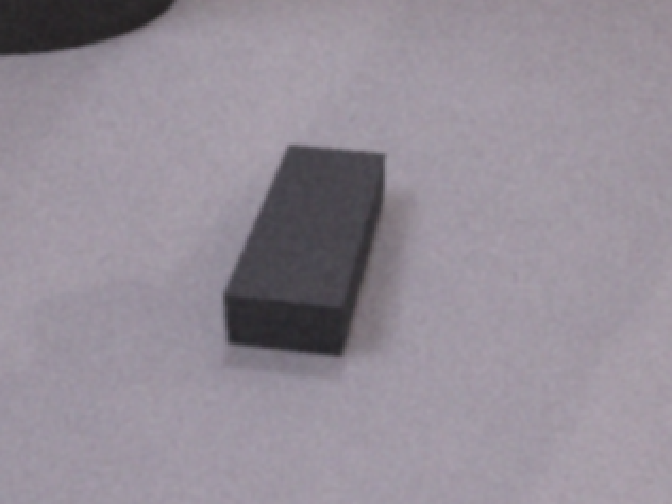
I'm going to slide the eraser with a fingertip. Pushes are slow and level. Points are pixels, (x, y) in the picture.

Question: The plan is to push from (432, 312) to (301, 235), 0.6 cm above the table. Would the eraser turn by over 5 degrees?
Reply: Yes.
